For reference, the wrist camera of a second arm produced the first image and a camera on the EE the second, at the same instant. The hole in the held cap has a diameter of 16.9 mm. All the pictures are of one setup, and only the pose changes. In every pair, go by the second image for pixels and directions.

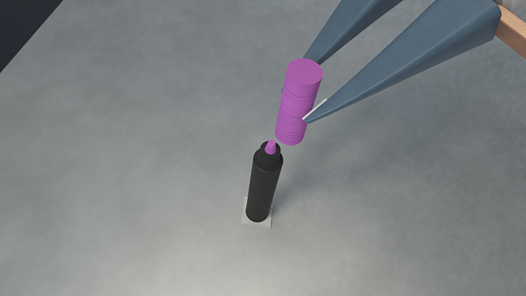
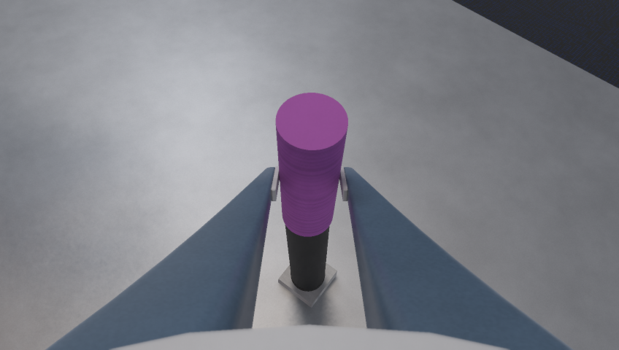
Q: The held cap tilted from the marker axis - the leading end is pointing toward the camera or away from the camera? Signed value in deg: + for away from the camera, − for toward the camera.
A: +0.1
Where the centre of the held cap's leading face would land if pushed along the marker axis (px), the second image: [307, 213]
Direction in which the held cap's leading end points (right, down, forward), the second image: [-0.02, 0.51, 0.86]
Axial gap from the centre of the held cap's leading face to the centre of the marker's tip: 0.4 mm

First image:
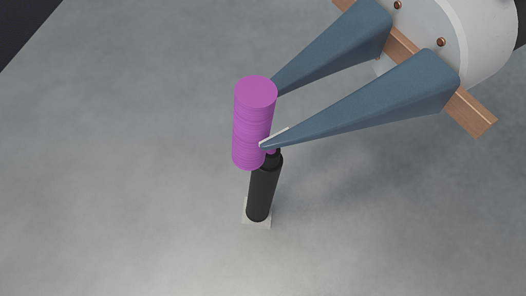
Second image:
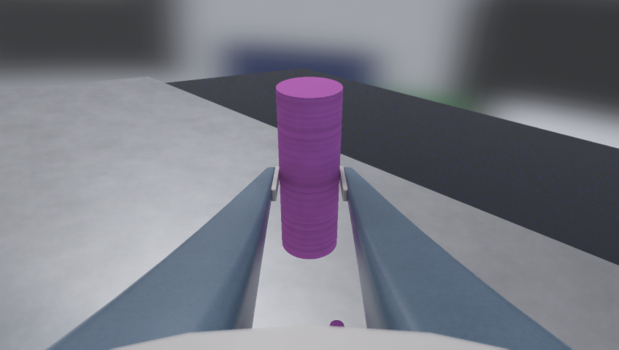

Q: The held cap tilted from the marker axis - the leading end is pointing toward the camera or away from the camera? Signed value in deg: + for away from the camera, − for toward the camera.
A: 0.0
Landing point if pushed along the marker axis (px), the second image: [309, 273]
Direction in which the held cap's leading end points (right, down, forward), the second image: [0.00, 0.87, 0.49]
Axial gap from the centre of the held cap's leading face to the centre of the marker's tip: 15.3 mm

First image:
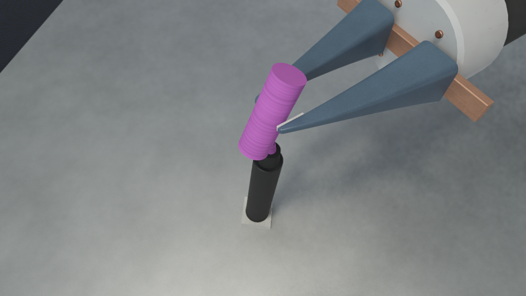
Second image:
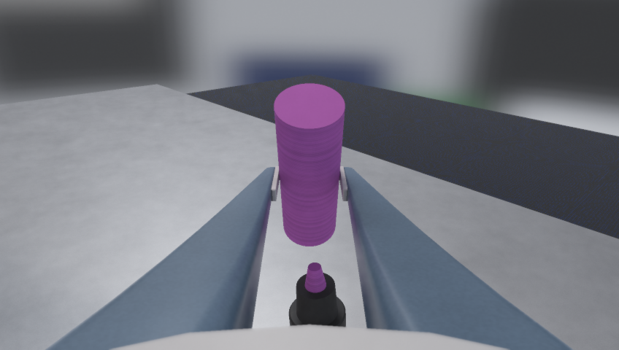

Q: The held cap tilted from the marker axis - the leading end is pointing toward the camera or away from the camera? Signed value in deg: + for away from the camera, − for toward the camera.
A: +19.8
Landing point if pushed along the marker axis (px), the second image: [310, 239]
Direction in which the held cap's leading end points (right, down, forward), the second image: [0.00, 0.67, 0.75]
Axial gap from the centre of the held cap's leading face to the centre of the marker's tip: 6.8 mm
